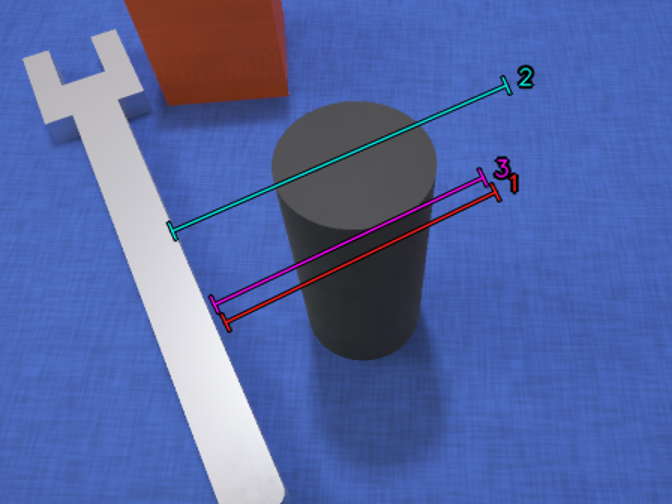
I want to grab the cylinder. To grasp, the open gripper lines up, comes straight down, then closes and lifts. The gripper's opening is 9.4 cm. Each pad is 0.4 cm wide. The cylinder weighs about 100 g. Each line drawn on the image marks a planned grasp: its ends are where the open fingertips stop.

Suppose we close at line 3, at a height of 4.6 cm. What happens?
It's held firmly, and lifts cleanly.
